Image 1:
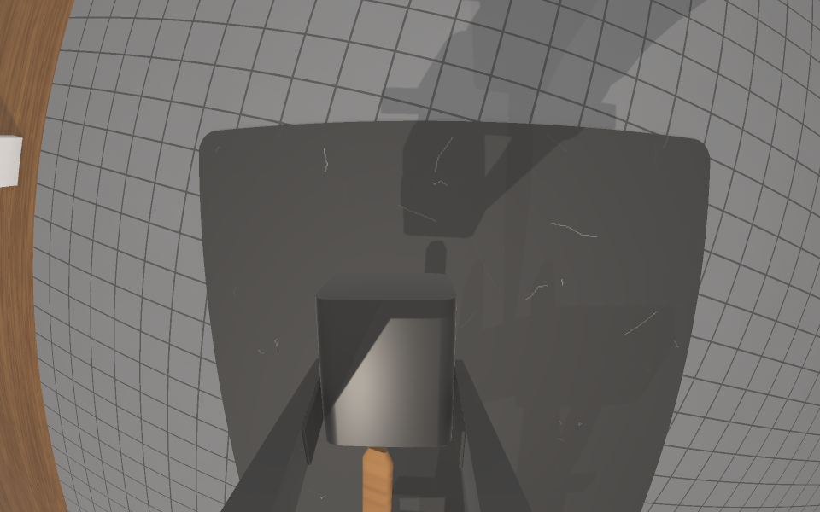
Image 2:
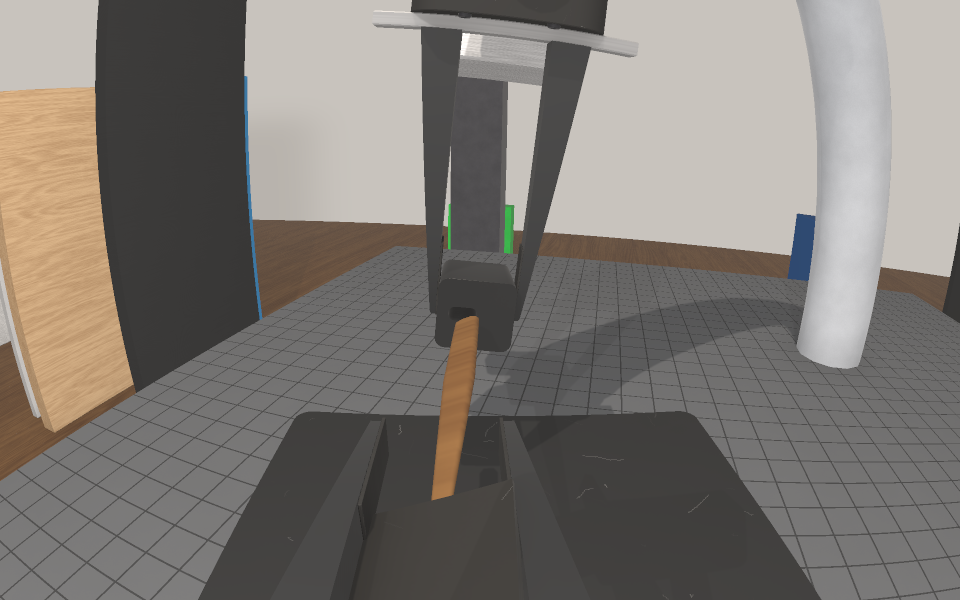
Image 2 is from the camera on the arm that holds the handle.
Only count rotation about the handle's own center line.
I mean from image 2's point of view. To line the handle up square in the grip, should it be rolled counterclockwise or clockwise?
clockwise

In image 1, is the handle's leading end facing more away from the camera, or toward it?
toward
